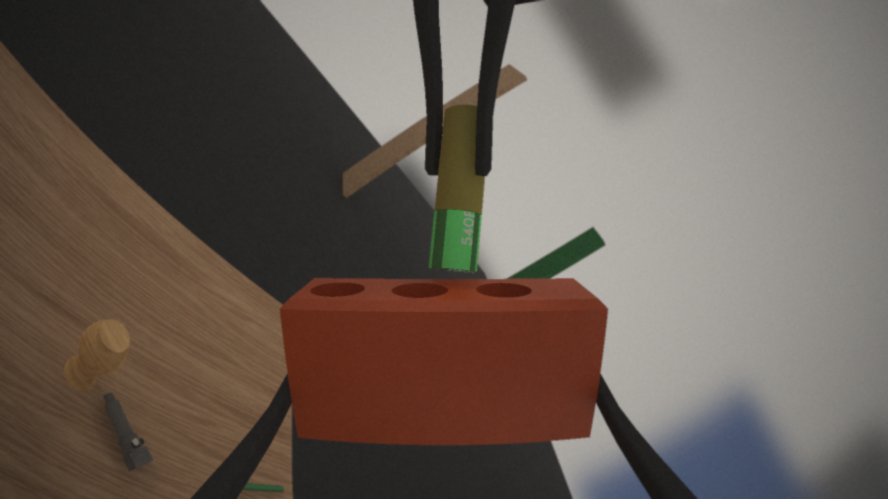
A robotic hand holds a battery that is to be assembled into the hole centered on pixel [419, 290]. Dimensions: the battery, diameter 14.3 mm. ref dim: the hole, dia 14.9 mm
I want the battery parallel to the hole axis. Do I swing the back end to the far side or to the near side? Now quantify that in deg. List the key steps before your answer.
If it were straight, the battery would be seen about 77° from end-on
It's seen about 91° from end-on
Its back end leans 91 - 77 = 14° to the far side, so its tip points to the near side
=> Near side, 14°
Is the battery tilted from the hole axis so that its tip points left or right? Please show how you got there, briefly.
Tip at (452, 271)
50 mm back along its center line: (467, 112)
If it were straight, that would be at (452, 100)
The difference has a component of 16.5 px right
At about 3.3 px/mm, that's 16.5 / 3.3 = 5.0 mm
Its back end leans asin(5.0 / 50) = 6° that way, so its tip points left
=> Left
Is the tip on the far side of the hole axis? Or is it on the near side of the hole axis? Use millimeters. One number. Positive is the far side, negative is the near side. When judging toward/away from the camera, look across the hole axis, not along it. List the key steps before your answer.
Tip at (452, 271), hole at (419, 290)
Gap along the axis ≈ 1.8 mm
Pushed straight in, it lands at (452, 276)
Its miss has a component of 12.9 px to the far side
Scale that way ≈ 0.88 px/mm
Offset = 12.9 / 0.88 = 14.7 mm
=> +14.7
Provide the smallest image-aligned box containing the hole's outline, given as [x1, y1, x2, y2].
[391, 283, 447, 297]
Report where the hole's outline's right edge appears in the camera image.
(448, 289)
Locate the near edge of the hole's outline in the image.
(418, 297)
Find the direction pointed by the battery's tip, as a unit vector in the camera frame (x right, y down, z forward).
[-0.10, 0.99, -0.07]
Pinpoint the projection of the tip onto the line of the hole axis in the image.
(419, 283)
